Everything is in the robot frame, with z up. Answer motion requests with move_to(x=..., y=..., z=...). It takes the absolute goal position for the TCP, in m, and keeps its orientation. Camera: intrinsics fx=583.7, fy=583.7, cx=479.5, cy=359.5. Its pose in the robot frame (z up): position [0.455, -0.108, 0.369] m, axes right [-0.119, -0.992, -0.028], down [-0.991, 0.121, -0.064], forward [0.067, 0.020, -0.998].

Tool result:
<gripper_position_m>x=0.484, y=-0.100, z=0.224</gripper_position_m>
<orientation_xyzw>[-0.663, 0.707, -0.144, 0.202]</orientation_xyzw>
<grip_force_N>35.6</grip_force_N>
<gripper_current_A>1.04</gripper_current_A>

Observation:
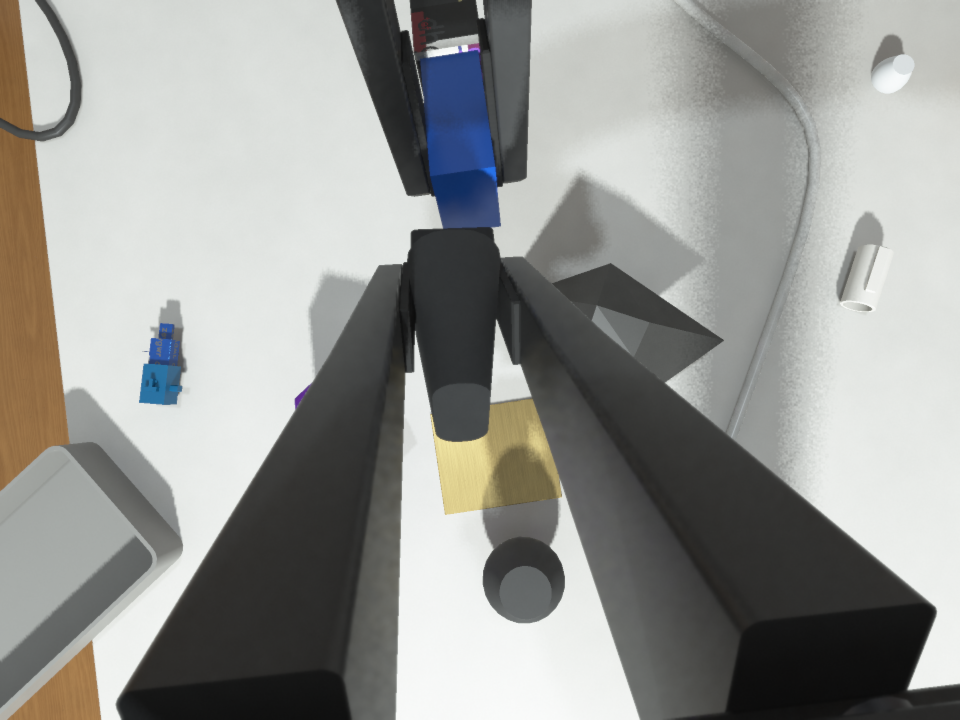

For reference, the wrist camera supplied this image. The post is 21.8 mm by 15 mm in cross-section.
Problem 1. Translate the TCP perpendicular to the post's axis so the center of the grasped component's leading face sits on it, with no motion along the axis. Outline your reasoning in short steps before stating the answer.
Now at x=0.484, y=-0.100, z=0.224
Move by x=0.003, y=-0.006, z=0.007
x: 0.484 + 0.003 = 0.487
y: -0.100 - 0.006 = -0.106
z: 0.224 + 0.007 = 0.231
So: move_to(x=0.487, y=-0.106, z=0.231)
